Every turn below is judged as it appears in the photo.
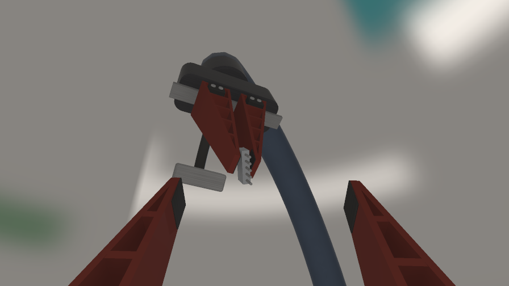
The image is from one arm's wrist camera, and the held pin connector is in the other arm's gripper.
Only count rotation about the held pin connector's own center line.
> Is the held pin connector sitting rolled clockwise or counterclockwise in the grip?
Counterclockwise
